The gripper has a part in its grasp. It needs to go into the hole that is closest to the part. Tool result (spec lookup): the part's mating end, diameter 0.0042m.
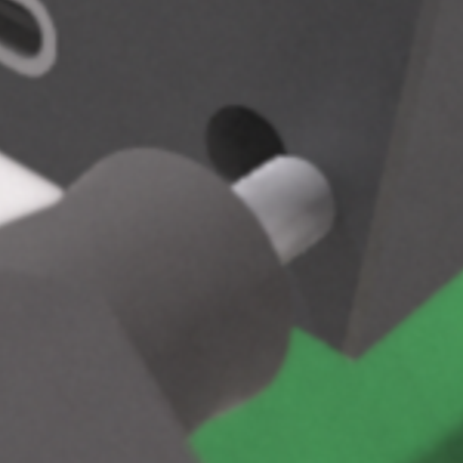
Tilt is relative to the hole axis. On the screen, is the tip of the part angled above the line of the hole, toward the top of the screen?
No
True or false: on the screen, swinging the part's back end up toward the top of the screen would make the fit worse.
True
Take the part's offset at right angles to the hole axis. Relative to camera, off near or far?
Near
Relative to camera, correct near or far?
Far
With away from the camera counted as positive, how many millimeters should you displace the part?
1.3 mm
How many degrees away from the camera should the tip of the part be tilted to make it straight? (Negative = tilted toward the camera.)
-3°
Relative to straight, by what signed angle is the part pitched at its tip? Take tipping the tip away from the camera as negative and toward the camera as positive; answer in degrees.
-3°
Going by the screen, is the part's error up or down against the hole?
The error is down on the screen.
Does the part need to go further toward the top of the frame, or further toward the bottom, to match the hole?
Further toward the top
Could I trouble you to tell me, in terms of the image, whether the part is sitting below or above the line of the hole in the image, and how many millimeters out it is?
Below, 3.1 mm
